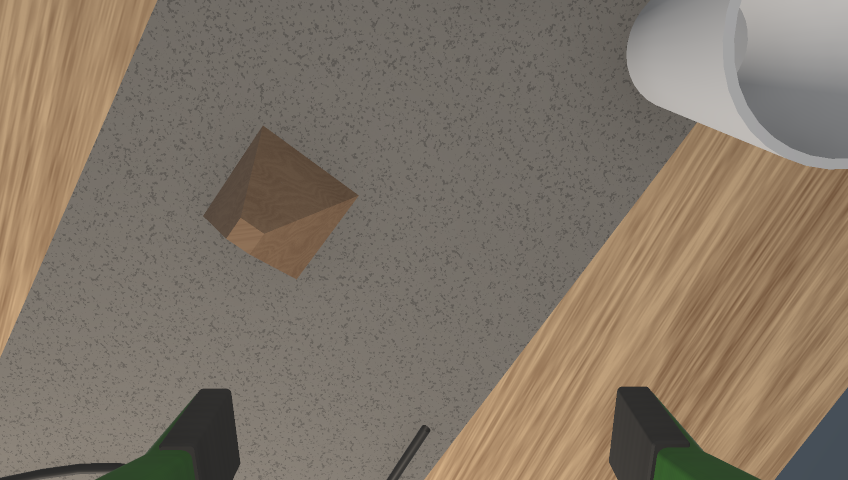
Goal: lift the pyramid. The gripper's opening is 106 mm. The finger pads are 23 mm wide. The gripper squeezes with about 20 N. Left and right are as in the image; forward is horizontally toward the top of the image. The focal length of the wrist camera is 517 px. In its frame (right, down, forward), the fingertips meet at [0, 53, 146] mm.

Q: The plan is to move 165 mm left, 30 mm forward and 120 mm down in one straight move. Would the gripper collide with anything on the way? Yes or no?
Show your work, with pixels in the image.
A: Path of the gripper's tip: [424, 426] to [85, 218]
Height above the table: 121 mm to 1 mm
After 140 mm, a finger hits the pyramid at [281, 235].
Answer: Yes
